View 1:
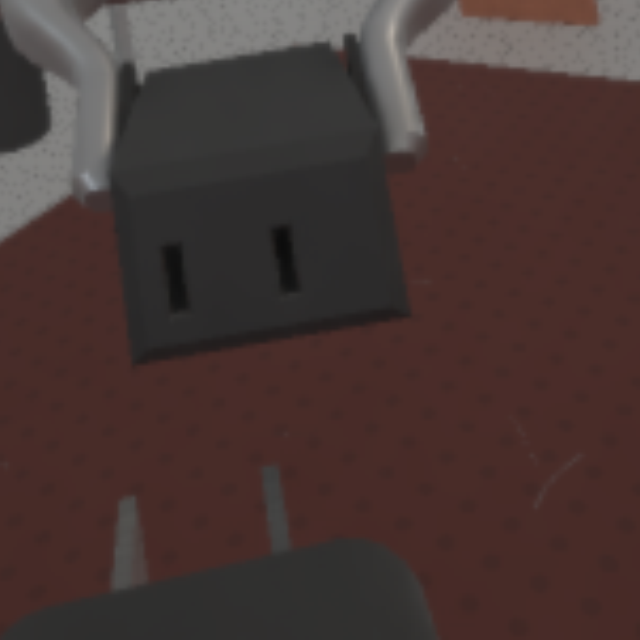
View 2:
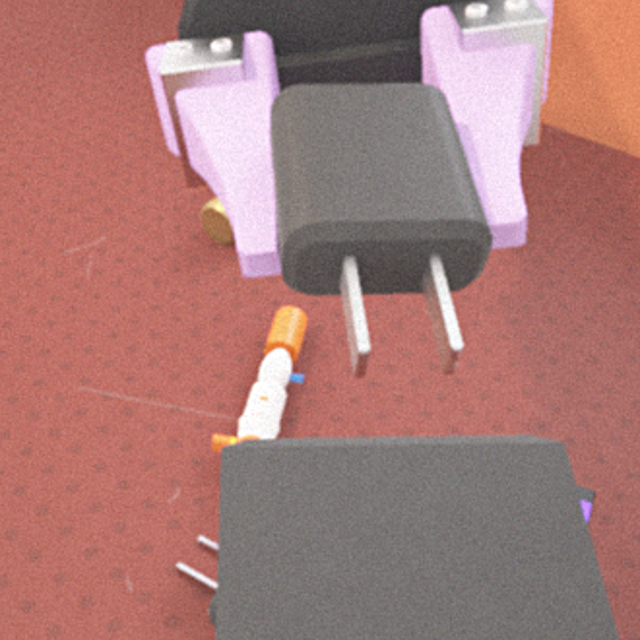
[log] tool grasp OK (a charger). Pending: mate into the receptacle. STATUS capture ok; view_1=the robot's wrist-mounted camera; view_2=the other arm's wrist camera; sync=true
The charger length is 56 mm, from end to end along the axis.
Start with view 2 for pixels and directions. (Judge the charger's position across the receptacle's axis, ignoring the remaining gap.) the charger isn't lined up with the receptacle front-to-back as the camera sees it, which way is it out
back, away from the camera
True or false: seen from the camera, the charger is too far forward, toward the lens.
False
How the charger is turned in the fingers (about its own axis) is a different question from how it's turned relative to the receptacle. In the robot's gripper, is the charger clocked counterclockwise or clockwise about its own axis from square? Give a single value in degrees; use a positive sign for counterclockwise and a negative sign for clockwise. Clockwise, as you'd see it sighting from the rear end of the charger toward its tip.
10
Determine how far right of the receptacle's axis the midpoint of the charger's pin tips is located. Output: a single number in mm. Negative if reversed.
2
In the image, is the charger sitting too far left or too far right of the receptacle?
Right
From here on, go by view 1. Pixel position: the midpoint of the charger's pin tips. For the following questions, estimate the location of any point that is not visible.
(205, 519)
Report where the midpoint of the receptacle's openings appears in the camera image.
(230, 270)
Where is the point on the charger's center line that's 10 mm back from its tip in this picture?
(208, 600)
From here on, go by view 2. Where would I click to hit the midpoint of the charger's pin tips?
(407, 364)
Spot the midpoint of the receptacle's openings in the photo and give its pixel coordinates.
(410, 482)
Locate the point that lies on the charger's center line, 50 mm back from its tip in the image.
(361, 138)
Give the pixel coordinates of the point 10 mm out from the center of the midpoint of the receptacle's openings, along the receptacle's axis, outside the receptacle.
(399, 404)
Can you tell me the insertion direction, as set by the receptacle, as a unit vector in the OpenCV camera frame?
[0.03, 0.79, -0.61]
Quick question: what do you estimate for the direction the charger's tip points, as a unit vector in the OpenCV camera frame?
[0.08, 0.78, -0.62]
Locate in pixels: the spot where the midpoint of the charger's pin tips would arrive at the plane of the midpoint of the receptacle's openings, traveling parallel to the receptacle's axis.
(431, 525)
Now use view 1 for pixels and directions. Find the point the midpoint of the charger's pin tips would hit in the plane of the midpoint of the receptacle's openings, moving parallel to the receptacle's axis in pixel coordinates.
(209, 383)
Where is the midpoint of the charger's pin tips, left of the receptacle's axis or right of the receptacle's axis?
Left
